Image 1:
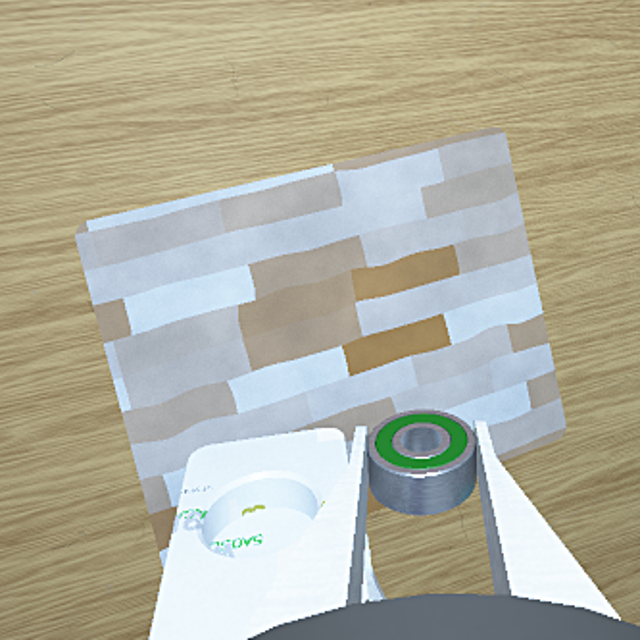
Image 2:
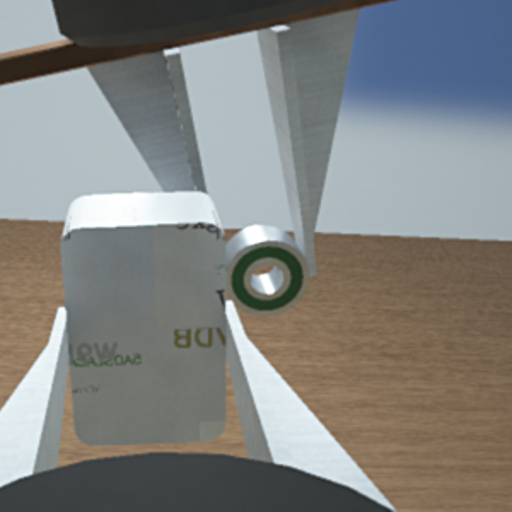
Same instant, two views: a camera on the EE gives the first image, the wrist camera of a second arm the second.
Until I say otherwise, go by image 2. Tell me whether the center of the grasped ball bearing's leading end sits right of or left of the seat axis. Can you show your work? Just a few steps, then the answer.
Leading end at (267,279), seat at (141,306)
Gap along the axis ≈ 4.1 mm
Pushed straight in, it lands at (271,288)
Its miss has a component of 130.9 px right
Scale that way ≈ 4.17 px/mm
Offset = 130.9 / 4.17 = 31.4 mm
Answer: right
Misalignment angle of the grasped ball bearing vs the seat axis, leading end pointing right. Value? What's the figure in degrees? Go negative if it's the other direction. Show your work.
Leading end at (267,279)
10 mm back along its center line: (258,258)
If it were straight, that would be at (258,258)
The difference has a component of 0.0 px left
At about 3.83 px/mm, that's 0.0 / 3.83 = 0.0 mm
Its back end leans asin(0.0 / 10) = 0° that way
Answer: 0
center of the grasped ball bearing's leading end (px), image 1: (422,476)
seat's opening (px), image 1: (260,510)
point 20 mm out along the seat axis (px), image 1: (250,417)
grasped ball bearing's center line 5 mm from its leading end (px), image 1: (422,454)
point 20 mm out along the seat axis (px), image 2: (139,264)
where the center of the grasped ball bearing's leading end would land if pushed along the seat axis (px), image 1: (423,495)
